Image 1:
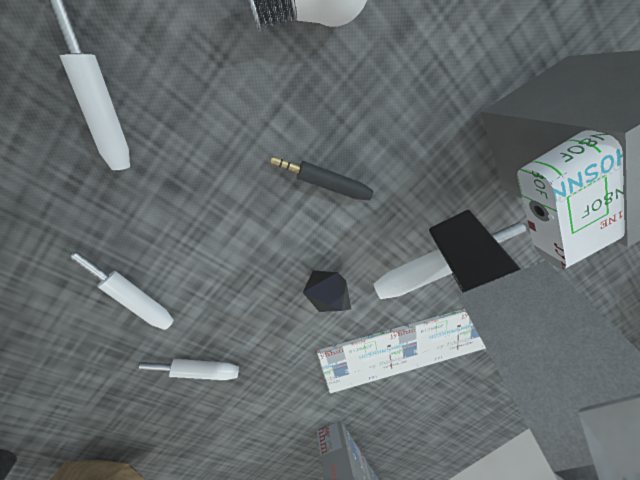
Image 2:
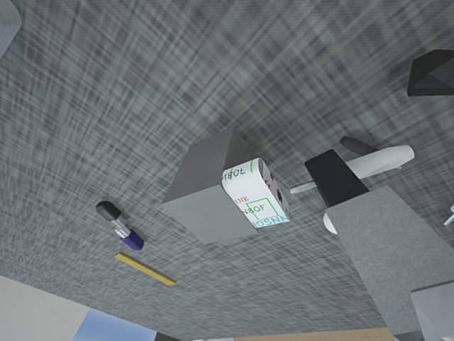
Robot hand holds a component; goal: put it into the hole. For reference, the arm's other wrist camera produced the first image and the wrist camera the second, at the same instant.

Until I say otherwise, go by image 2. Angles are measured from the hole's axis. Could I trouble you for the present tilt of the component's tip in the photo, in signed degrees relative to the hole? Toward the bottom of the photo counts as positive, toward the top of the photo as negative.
+3°
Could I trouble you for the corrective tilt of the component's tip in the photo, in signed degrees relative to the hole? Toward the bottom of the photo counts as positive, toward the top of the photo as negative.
-3°
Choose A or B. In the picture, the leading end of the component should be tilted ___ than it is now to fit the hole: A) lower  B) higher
B
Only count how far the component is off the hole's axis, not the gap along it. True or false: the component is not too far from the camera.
True
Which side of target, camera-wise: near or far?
Near.
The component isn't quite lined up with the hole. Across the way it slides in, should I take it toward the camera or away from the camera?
away
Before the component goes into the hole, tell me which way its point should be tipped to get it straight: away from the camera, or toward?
Away
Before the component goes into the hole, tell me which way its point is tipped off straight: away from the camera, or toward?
Toward
